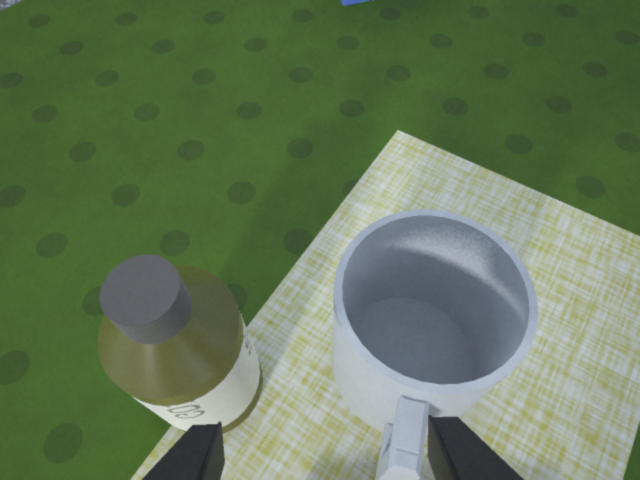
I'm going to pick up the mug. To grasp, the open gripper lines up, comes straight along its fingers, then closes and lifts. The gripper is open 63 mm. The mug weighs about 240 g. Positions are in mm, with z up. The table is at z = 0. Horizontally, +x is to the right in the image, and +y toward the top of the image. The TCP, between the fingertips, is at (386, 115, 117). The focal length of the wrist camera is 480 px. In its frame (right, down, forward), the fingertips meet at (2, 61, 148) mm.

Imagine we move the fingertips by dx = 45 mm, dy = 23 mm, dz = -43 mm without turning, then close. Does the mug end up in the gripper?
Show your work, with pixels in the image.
Open fingertips: (360, 399) and (514, 394)
Their height above the table: 74 mm
Way in: clear.
The fingers overlap it by 18 mm from their tips.
Width at the pads: 48 mm
Once gripped, the pads press on it head-on.
Weight: about 240 g
Center of mass: (412, 347)
The pads can hold that.
Answer: Yes.
